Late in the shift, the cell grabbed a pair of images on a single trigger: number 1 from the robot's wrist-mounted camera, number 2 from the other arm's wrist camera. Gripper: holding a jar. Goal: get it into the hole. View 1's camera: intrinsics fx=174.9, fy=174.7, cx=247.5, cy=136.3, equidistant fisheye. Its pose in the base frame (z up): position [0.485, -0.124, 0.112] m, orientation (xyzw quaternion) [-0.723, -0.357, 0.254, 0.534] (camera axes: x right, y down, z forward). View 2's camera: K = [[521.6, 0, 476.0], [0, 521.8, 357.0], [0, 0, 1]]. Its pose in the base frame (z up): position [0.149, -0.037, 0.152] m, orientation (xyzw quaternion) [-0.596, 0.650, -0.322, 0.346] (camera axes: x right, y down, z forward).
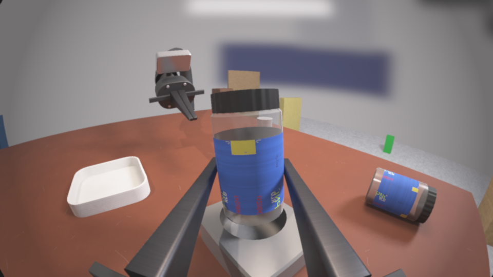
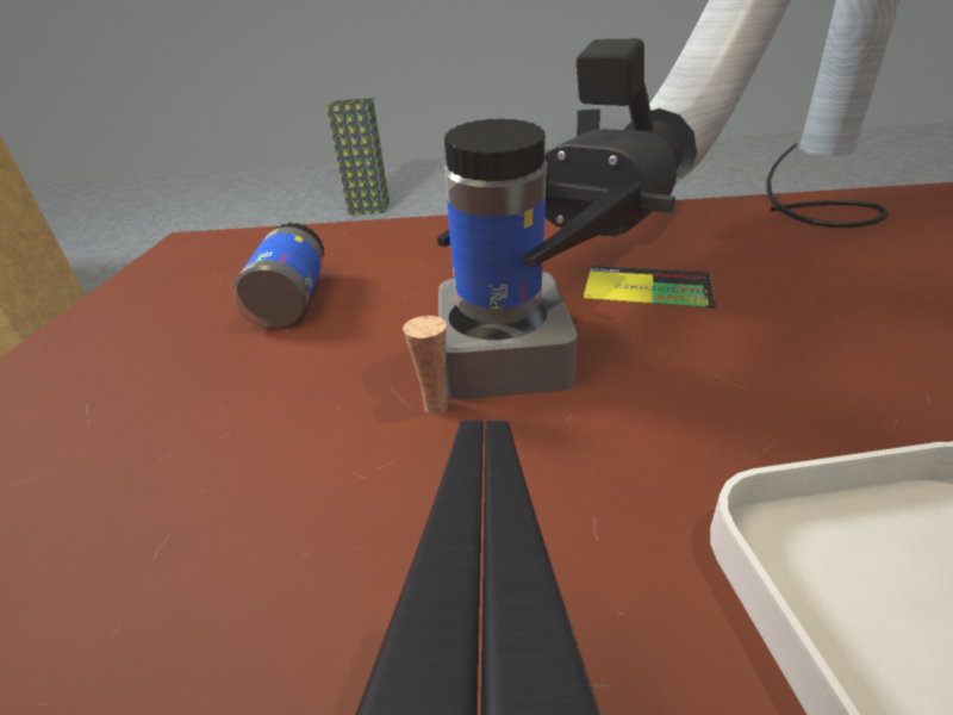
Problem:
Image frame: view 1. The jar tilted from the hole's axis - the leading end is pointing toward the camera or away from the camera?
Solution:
toward

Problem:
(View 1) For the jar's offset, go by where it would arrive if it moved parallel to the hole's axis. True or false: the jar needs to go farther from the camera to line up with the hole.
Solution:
True

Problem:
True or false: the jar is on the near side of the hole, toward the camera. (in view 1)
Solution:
True

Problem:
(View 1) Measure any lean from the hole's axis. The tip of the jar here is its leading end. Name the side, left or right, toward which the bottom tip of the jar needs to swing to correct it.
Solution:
left
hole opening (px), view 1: (253, 214)
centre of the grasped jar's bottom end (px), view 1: (253, 208)
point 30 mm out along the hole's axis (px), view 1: (254, 184)
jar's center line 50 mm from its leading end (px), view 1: (248, 148)
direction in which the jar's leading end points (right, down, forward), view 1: [0.08, 0.98, 0.21]
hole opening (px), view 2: (497, 314)
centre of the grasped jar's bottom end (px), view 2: (498, 300)
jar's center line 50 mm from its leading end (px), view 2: (496, 215)
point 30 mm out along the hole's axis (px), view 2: (495, 263)
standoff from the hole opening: 8 mm
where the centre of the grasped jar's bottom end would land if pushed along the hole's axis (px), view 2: (499, 312)
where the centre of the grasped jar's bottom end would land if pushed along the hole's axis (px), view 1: (253, 215)
